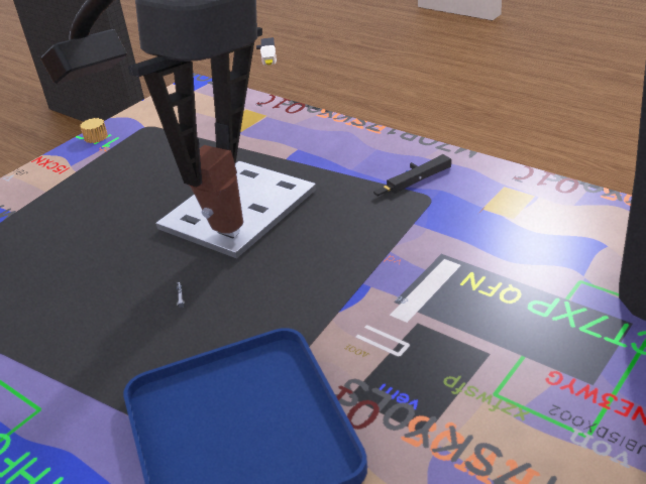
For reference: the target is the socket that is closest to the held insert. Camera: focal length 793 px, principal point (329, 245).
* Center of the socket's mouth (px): (228, 232)
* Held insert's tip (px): (230, 232)
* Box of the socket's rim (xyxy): [216, 227, 239, 238]
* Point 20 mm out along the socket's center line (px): (223, 212)
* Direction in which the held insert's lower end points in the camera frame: [0.17, 0.77, 0.61]
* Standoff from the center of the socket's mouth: 1.2 mm
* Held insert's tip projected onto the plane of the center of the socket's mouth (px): (230, 233)
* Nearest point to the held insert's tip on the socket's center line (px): (227, 231)
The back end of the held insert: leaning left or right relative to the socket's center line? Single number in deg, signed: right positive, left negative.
-5
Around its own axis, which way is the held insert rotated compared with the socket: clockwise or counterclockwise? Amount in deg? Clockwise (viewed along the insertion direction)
0°
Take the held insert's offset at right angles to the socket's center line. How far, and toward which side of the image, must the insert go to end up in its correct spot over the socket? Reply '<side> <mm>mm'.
left 1.6mm
